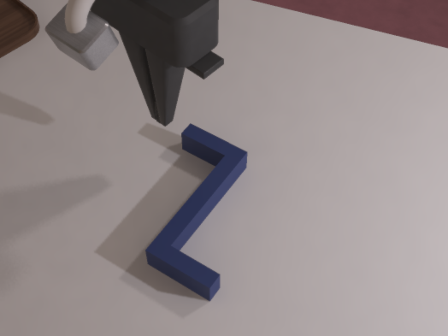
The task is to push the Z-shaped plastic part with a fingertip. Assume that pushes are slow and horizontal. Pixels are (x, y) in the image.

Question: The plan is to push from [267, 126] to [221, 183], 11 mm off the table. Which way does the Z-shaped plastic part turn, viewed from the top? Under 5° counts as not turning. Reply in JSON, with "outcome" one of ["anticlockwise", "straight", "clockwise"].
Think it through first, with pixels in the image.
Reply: In the image, it goes mostly down.
The center of mass is at [199, 206].
The push's line passes through the center of mass.
Pushing down, through the center of mass, slides it with almost no turn.
Answer: {"outcome": "straight"}
